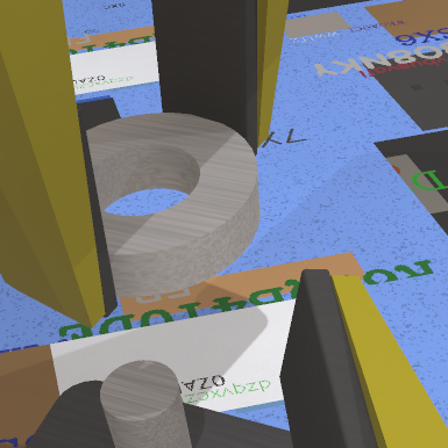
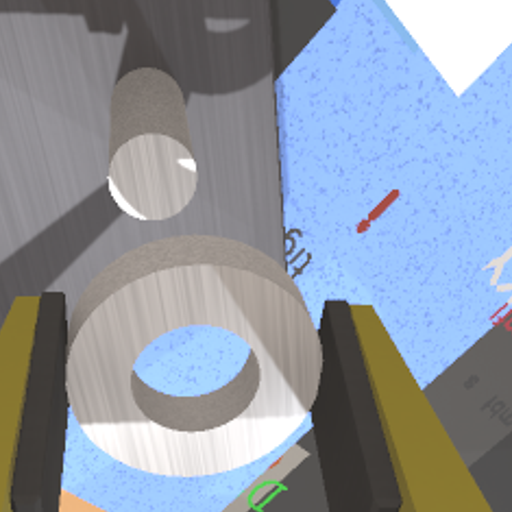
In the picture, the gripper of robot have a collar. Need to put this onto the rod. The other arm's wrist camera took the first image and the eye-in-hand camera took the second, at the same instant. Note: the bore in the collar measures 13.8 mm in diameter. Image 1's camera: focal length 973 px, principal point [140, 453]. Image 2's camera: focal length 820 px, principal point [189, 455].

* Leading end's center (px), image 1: [149, 223]
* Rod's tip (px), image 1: [139, 389]
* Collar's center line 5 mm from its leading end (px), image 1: [144, 189]
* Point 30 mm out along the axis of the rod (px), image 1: [99, 237]
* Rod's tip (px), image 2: [152, 178]
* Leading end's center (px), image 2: [189, 346]
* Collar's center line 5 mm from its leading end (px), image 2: [194, 372]
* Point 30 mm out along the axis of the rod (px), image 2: [161, 288]
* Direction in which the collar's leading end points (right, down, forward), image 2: [-0.10, -0.65, 0.75]
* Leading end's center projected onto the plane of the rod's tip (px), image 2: [175, 221]
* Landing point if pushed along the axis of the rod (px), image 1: [184, 390]

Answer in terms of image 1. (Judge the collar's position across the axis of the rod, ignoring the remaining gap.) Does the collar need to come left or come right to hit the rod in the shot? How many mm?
Left, 6.6 mm

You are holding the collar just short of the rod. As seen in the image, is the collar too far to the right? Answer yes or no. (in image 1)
Yes

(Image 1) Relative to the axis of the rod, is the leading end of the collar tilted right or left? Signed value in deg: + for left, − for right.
1.5

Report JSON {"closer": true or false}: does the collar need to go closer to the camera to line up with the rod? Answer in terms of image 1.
{"closer": false}

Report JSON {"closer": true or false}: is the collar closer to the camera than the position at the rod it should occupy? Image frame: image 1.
{"closer": true}

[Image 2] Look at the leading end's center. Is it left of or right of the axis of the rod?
Right

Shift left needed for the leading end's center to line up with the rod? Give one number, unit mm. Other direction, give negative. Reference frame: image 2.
2.5
